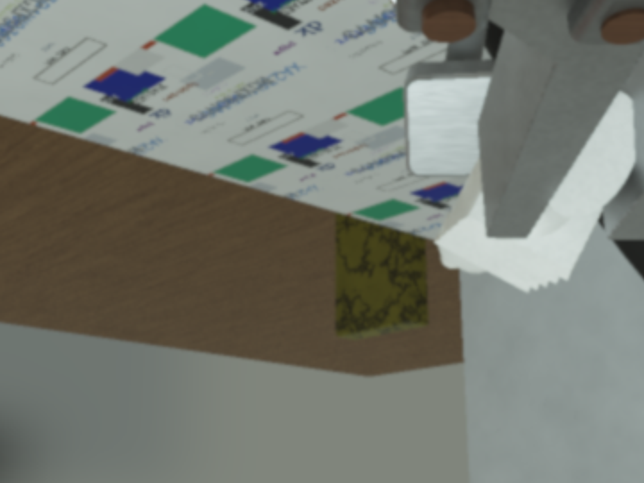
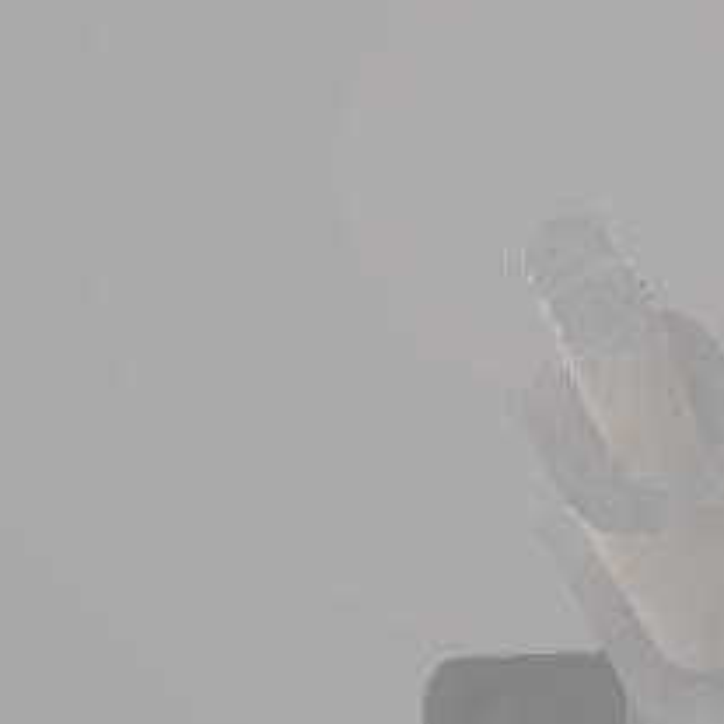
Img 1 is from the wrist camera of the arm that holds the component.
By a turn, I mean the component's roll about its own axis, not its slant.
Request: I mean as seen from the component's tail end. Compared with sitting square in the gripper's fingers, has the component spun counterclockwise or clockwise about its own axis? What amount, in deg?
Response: clockwise, 28°

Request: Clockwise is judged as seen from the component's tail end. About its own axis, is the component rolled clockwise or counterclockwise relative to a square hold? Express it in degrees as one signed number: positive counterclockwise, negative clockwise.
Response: -28

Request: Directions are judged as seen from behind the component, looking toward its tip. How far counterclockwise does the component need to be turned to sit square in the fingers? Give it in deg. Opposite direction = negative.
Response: 28

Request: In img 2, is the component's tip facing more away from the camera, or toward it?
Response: toward

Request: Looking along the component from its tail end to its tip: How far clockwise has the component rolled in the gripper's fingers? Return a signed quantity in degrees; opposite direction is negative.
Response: 28
